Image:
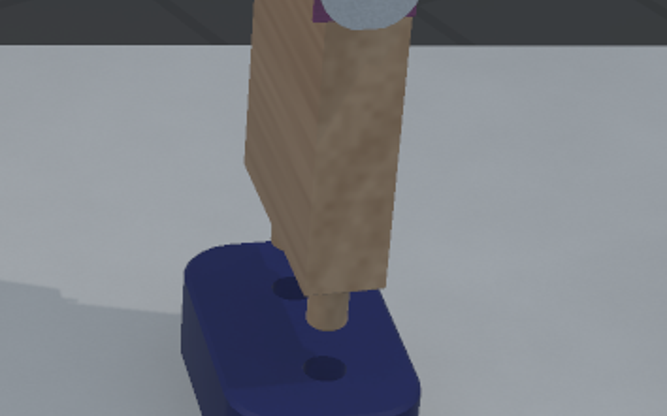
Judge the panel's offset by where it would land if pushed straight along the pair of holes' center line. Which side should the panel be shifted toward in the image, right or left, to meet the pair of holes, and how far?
Right, 0.8 mm
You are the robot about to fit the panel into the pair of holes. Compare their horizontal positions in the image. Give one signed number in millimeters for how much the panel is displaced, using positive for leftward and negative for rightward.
+0.8 mm
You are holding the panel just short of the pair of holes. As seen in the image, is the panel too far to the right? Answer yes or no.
No
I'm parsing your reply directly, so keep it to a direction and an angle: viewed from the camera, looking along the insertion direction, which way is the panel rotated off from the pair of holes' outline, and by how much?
counterclockwise 1.7°
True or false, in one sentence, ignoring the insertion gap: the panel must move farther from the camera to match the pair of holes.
False, it must not move farther from the camera.
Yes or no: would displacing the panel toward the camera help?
Yes
